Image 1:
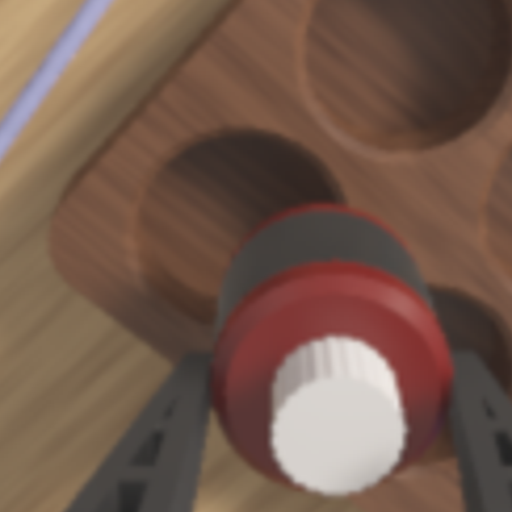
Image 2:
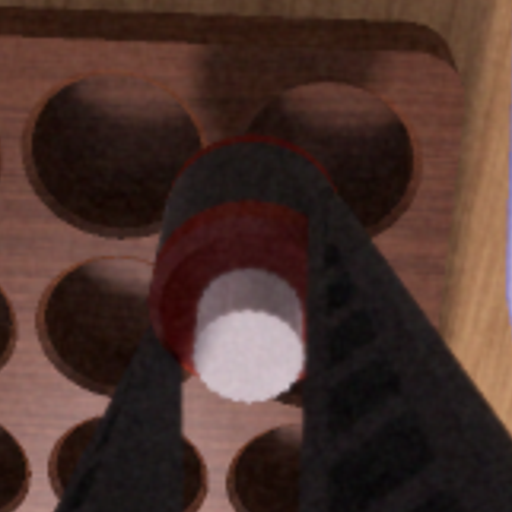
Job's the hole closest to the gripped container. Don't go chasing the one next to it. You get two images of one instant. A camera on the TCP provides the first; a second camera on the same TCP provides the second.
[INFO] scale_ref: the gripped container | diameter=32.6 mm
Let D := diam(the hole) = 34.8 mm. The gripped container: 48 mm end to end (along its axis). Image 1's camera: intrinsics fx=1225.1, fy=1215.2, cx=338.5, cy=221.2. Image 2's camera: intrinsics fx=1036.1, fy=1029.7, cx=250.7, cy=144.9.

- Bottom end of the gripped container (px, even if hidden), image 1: (321, 297)
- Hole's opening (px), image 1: (239, 237)
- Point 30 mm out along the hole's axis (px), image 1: (245, 300)
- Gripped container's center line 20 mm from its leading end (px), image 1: (327, 345)
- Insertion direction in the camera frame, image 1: [-0.11, -0.29, 0.95]
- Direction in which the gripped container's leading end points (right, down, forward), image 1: [-0.06, -0.30, 0.95]
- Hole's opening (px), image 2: (326, 166)
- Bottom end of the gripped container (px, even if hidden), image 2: (253, 208)
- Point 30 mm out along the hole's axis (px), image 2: (328, 243)
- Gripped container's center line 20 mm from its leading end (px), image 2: (251, 261)
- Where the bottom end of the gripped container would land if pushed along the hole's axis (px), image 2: (256, 179)
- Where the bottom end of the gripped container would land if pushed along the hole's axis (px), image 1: (314, 272)

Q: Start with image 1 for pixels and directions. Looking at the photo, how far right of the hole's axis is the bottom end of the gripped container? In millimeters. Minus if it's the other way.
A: 11.5

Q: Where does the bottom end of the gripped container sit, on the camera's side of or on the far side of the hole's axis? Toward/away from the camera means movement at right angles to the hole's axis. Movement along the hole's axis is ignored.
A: Far side

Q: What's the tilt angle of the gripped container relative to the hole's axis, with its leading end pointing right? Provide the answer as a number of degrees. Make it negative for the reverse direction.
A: 3

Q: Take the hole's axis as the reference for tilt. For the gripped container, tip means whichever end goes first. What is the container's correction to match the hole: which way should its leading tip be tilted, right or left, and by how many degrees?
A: Left, 3 degrees

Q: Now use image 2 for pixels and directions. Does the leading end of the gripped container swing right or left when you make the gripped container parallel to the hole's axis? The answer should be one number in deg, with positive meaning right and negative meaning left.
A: 2

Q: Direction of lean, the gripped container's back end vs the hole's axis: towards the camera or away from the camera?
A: Towards
